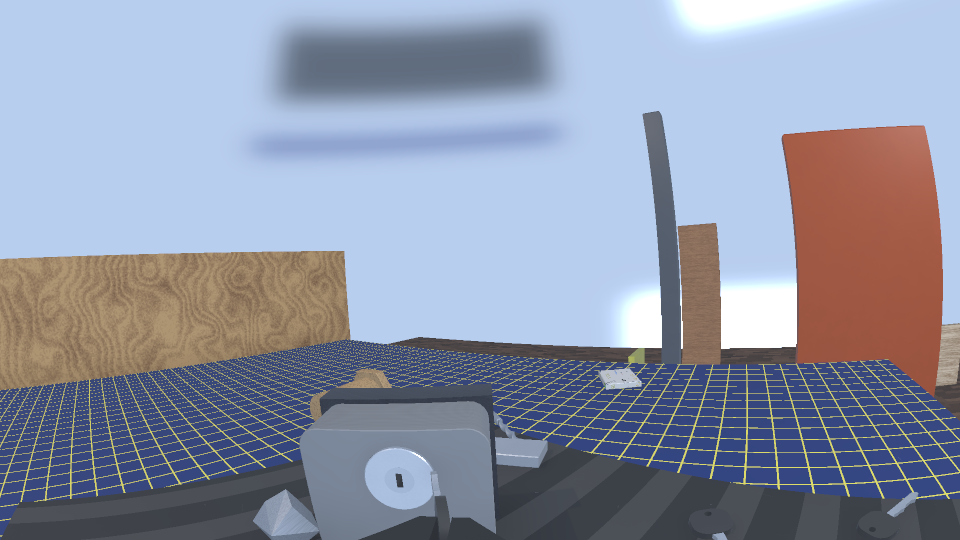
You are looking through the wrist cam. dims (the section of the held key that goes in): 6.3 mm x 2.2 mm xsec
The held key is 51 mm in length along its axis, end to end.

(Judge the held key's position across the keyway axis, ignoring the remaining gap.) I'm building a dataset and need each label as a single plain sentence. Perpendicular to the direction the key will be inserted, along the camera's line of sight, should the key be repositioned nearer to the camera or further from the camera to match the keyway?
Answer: It should be repositioned further from the camera.
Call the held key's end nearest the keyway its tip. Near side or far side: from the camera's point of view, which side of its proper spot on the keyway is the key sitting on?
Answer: Near side
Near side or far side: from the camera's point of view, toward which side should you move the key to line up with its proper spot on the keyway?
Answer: Far side
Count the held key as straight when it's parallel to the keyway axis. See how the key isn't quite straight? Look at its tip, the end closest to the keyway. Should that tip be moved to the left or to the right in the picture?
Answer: Right
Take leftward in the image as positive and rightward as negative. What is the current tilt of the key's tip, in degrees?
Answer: 9°
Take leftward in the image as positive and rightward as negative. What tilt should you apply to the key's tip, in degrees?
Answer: -9°
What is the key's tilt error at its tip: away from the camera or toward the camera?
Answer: The tip is off by 4° away from the camera.
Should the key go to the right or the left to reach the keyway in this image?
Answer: The left
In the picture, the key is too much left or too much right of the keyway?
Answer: Too much right
